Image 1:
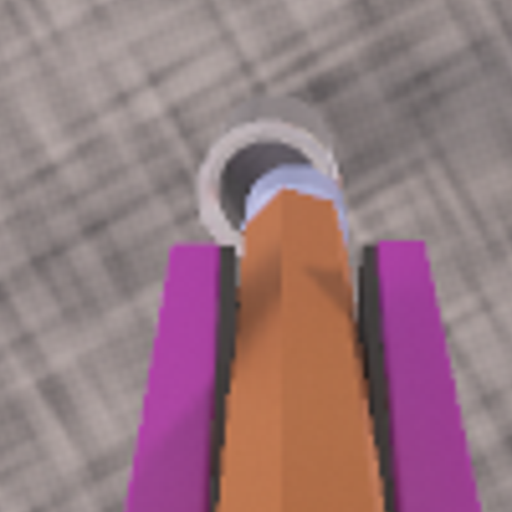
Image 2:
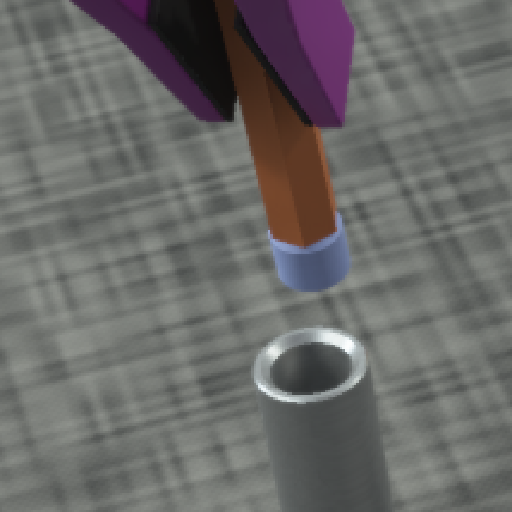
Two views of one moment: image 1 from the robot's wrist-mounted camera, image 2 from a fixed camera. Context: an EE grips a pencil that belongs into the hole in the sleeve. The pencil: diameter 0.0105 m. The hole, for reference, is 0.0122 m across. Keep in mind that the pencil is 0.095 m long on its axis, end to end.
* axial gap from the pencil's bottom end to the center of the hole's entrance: 16.8 mm
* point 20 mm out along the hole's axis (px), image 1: [265, 220]
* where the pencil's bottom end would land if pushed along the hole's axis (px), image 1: [295, 188]
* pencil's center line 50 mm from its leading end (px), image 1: [300, 397]
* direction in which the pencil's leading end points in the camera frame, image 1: [-0.02, -0.20, 0.98]
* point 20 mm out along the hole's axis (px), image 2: [290, 253]
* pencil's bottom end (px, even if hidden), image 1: [295, 210]
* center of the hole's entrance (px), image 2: [310, 362]
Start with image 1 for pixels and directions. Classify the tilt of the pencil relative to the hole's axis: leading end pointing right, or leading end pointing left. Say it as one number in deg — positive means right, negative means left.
0
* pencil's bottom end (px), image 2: [315, 270]
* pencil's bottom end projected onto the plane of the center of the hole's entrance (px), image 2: [331, 361]
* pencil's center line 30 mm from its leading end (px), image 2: [278, 111]
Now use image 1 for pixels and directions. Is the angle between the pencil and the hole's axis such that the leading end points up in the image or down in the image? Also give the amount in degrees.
up, 7°
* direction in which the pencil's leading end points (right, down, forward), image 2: [0.07, 0.60, 0.79]
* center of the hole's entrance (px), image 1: [268, 193]
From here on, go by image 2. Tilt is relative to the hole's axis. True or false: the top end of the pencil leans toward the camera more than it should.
True
